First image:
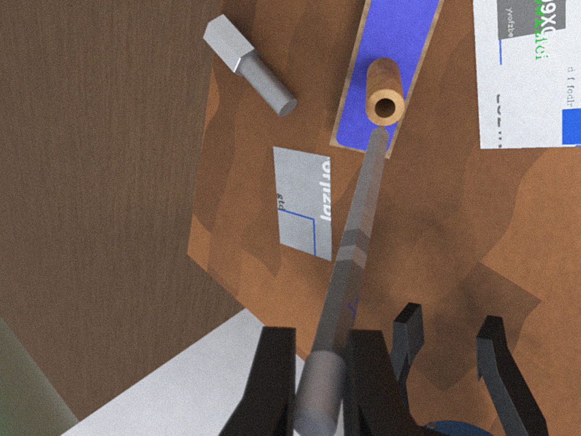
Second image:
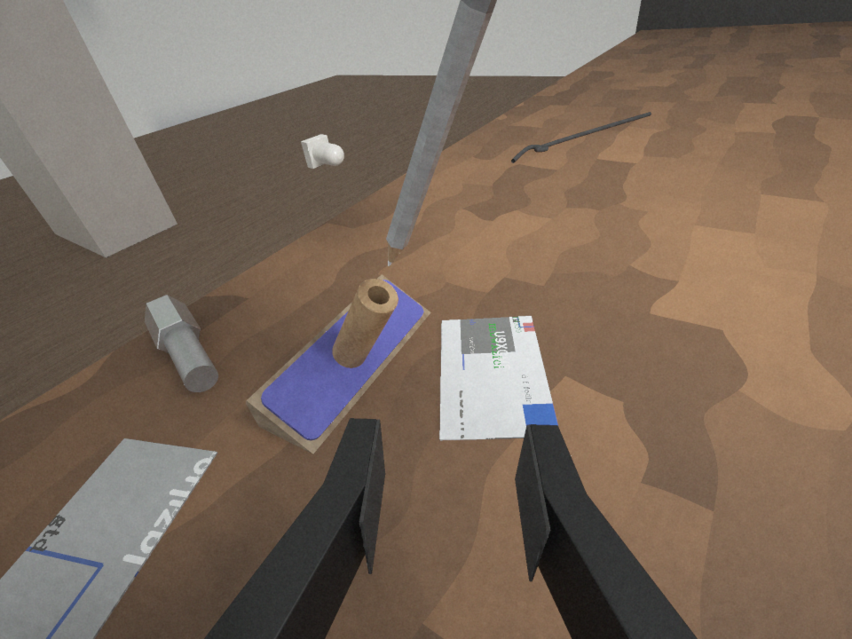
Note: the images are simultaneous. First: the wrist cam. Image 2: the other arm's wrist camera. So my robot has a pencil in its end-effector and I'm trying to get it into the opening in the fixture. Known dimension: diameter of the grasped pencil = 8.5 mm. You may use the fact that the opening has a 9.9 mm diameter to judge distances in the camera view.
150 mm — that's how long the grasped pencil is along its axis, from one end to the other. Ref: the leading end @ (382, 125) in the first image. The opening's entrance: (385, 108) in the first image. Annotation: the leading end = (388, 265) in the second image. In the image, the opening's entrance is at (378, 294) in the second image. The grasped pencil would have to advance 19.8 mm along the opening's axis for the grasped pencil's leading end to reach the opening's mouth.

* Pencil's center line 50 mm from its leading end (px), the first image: (370, 175)
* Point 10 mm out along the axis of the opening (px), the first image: (385, 116)
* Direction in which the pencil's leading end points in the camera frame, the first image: [0.24, -0.52, 0.82]
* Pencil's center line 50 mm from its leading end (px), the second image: (426, 155)
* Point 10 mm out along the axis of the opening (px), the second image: (385, 281)
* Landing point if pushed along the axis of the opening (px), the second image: (374, 293)
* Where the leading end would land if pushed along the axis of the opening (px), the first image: (381, 109)

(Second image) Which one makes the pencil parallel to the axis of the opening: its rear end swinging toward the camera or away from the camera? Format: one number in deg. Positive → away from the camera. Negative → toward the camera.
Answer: -3

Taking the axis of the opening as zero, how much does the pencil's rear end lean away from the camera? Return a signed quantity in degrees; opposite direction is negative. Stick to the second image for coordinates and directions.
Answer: 3

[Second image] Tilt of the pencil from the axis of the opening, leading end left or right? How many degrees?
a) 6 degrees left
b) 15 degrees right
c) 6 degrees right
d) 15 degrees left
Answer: c

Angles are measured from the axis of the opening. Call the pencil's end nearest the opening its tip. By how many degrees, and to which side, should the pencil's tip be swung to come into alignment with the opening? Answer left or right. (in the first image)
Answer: 5 degrees, left

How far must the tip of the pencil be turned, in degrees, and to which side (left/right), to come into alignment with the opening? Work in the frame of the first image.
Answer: 5 degrees, left
